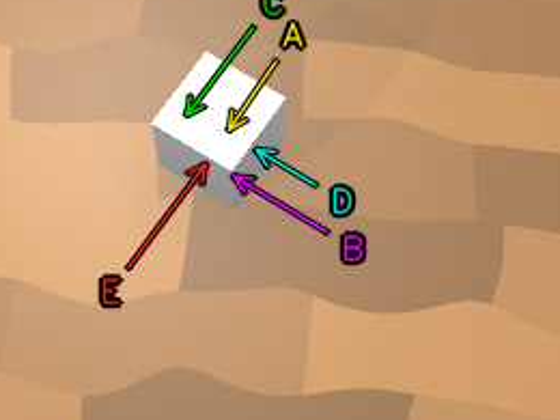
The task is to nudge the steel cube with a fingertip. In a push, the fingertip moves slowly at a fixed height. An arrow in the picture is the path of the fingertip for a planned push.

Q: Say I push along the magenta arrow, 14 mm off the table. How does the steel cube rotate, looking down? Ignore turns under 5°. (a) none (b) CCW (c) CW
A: c
